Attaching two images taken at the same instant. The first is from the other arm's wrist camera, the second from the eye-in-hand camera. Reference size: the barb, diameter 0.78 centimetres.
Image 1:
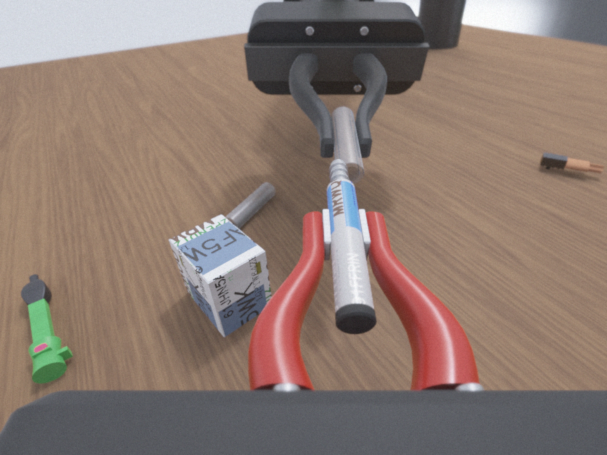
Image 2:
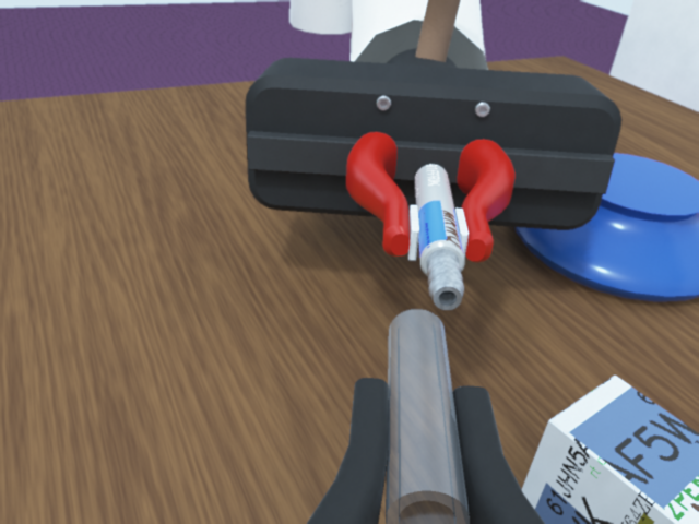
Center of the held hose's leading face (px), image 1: x=350, y=174
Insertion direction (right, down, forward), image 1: [0.00, 0.70, -0.72]
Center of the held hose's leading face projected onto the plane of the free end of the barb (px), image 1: x=351, y=179

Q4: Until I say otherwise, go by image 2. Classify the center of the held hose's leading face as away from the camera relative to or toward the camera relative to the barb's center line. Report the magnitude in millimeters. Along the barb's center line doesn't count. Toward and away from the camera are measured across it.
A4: Away, 5.7 mm

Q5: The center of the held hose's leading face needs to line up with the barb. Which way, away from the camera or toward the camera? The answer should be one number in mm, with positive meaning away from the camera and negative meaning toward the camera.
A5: -5.7
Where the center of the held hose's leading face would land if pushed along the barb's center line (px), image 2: x=416, y=322
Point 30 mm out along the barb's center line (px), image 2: x=460, y=390
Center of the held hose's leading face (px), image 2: x=416, y=332
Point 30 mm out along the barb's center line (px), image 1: x=333, y=129
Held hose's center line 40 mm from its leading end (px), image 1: x=343, y=126
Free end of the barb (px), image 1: x=337, y=165
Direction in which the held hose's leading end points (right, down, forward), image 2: [0.07, -0.46, 0.89]

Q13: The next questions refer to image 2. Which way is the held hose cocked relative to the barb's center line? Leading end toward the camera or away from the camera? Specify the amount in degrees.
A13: Away, 2 degrees

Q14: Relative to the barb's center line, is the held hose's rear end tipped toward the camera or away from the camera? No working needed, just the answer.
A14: Toward

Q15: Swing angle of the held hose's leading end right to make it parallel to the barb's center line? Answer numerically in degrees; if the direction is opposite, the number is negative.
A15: 0
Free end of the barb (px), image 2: x=447, y=298
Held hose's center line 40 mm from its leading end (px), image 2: x=424, y=472

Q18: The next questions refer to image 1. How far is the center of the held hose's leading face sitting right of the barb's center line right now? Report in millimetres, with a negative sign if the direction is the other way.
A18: 4.7

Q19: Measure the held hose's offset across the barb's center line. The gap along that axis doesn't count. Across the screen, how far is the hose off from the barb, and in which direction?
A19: 4.7 mm to the right
